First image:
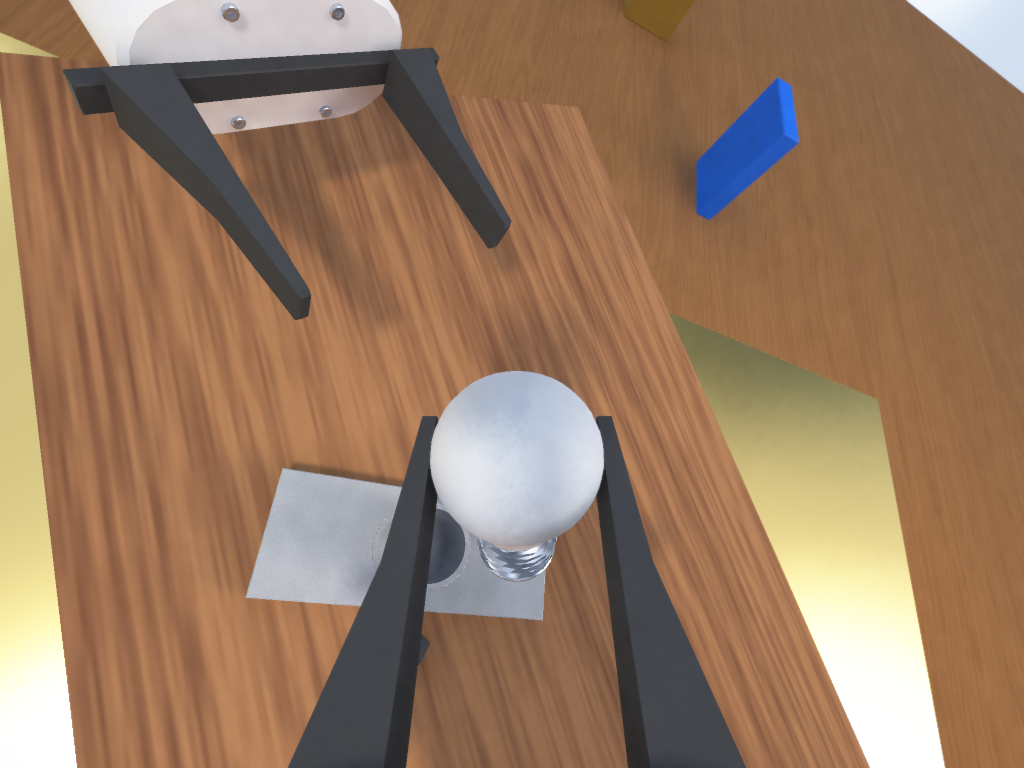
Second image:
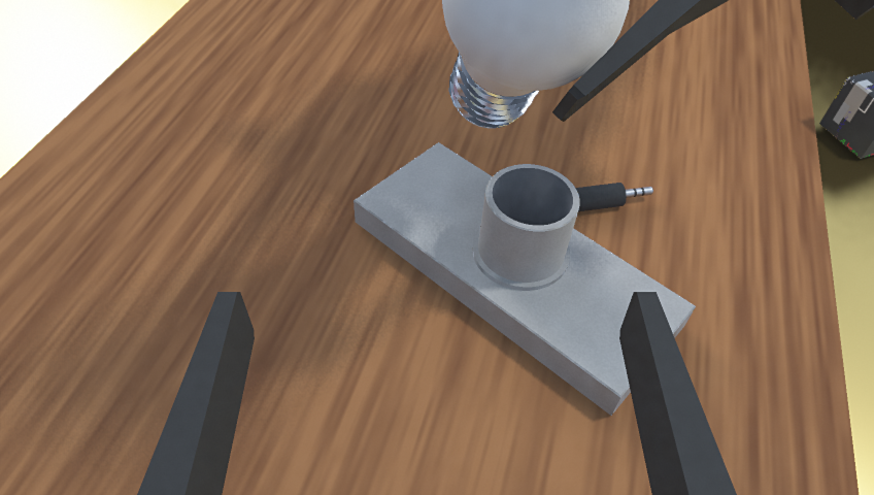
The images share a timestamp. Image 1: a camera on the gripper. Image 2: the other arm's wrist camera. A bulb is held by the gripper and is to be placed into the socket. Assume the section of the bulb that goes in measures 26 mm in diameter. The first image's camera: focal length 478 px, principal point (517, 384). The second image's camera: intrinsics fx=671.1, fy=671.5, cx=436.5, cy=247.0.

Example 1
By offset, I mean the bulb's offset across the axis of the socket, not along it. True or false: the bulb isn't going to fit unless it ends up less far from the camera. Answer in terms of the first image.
True

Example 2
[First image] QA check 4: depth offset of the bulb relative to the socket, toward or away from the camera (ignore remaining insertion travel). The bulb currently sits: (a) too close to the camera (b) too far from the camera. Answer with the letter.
b

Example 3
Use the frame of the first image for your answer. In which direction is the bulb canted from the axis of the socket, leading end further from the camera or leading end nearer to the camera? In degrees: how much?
Further, 19°

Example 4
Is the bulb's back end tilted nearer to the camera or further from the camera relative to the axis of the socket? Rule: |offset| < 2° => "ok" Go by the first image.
Nearer

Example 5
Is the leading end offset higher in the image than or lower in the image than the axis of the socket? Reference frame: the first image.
Lower

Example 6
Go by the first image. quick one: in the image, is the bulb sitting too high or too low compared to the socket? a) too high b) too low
b

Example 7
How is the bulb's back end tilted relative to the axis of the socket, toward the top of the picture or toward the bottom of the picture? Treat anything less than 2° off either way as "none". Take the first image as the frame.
Up

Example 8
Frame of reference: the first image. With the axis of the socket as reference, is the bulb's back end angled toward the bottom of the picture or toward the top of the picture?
Up
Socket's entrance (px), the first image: (430, 545)
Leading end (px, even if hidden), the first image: (517, 544)
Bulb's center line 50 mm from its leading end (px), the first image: (517, 464)
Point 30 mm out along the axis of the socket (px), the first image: (452, 540)
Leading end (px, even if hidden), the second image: (489, 91)
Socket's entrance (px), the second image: (532, 195)
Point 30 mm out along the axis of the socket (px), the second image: (547, 124)
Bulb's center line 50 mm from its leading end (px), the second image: (530, 4)
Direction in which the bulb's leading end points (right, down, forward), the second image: [-0.12, 0.19, 0.98]
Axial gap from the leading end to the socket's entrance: 31.0 mm
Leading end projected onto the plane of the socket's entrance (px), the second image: (479, 165)
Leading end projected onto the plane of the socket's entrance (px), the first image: (486, 548)
